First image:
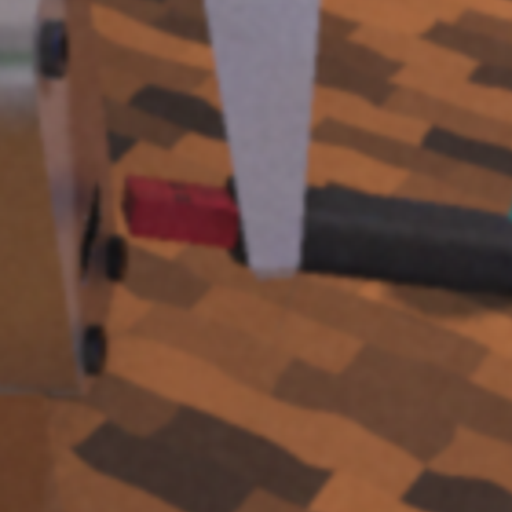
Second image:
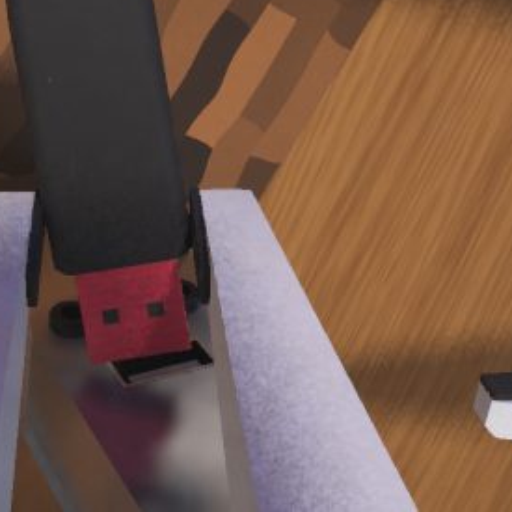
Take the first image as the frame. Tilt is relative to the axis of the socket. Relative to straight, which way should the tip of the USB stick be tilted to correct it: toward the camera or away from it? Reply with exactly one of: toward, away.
away
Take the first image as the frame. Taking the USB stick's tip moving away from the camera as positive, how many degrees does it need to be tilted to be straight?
16.6°
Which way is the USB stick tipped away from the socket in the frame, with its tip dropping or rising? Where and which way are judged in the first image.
rising
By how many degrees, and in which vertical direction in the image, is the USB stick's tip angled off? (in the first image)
5.7° up
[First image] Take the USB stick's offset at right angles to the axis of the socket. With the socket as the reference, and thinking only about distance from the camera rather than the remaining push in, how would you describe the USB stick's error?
Further from the camera than the target
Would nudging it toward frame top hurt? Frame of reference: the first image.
Yes
